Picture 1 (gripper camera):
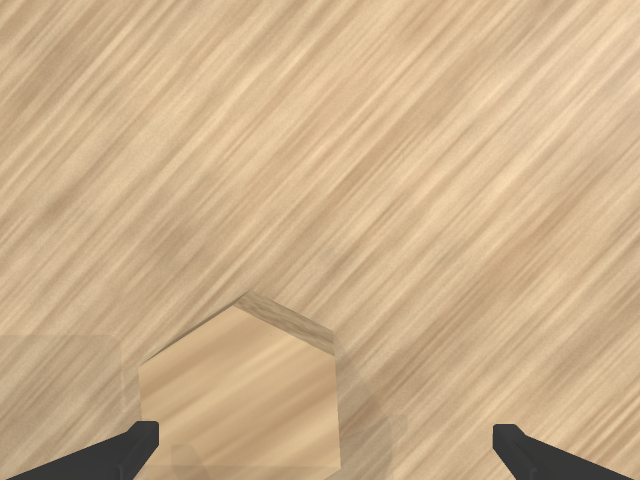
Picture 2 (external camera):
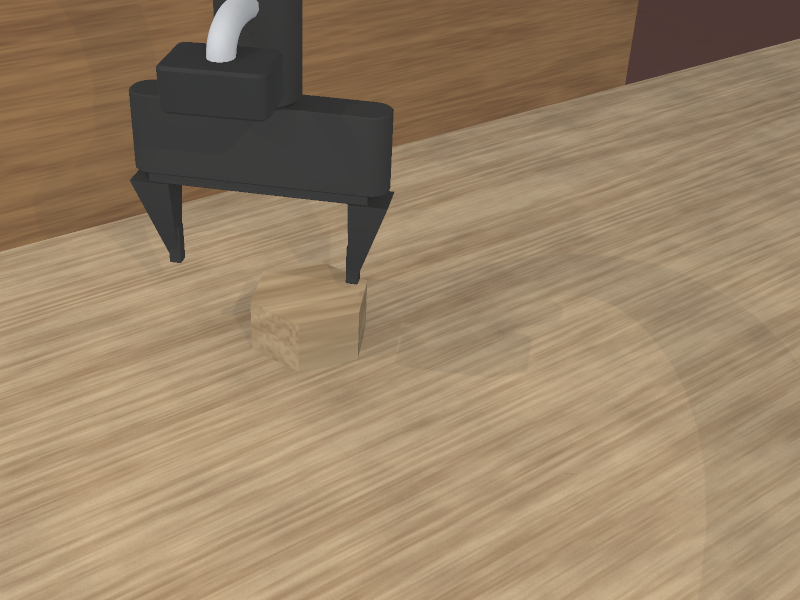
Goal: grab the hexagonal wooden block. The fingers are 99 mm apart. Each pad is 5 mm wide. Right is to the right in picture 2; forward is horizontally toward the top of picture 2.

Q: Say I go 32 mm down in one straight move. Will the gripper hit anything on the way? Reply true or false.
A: true
